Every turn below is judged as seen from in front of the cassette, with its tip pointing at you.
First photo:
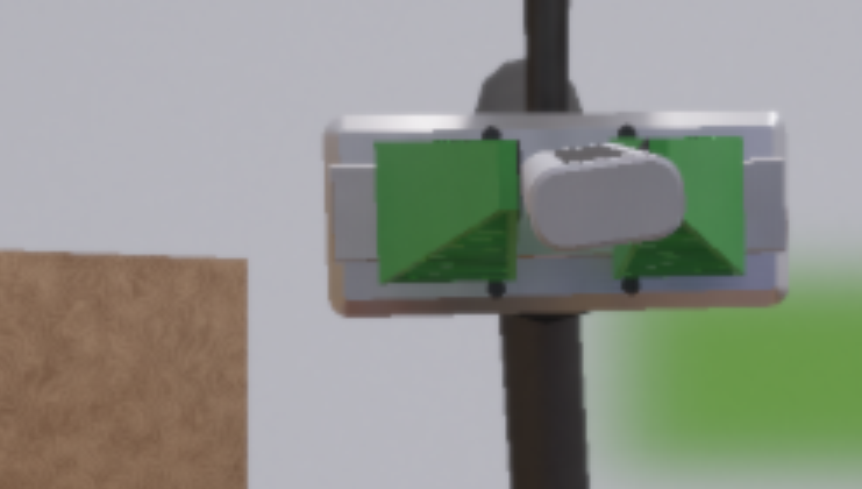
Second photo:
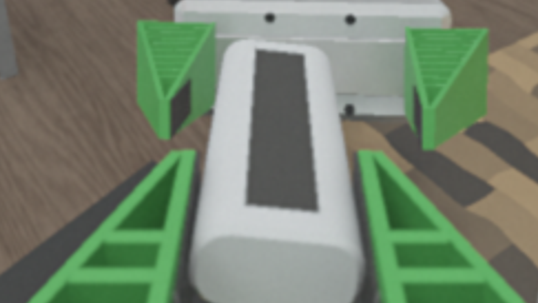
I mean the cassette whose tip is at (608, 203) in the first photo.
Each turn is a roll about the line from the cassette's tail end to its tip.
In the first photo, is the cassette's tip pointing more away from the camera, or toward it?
toward

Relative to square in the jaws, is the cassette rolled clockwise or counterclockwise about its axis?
counterclockwise

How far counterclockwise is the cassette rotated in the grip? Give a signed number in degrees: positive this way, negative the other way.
7

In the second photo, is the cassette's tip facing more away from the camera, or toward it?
away
